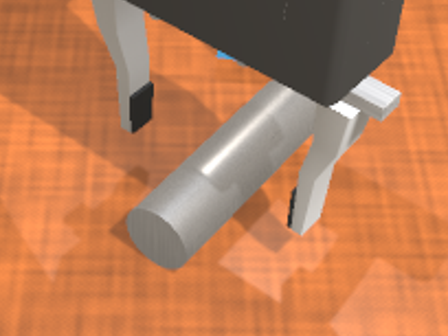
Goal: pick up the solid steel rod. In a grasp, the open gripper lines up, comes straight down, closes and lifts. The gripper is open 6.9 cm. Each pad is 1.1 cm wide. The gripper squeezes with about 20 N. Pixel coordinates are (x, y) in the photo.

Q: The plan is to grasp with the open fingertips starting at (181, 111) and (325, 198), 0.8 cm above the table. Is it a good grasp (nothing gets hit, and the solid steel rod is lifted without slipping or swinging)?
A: Yes
